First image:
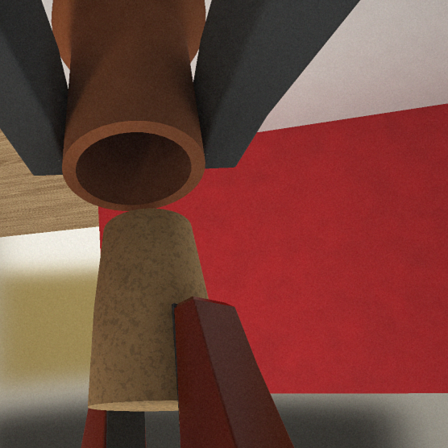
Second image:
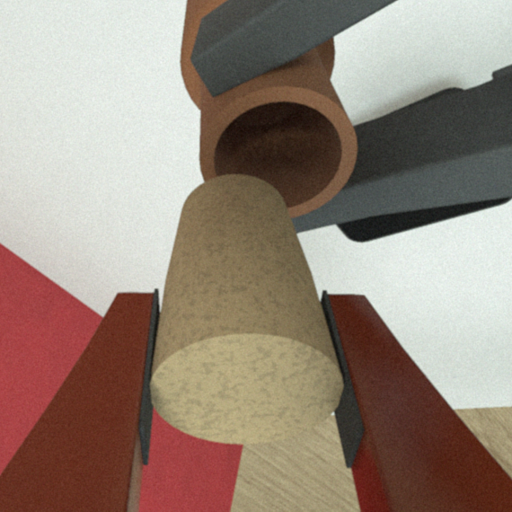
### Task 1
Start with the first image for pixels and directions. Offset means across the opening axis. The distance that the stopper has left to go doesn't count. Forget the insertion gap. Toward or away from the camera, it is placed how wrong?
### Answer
Too far away from the camera

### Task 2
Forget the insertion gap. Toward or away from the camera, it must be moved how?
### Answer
Toward the camera

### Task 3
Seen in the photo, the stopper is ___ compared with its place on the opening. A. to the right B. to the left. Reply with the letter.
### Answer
A

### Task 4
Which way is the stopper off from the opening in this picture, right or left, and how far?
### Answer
Right, 2.6 mm
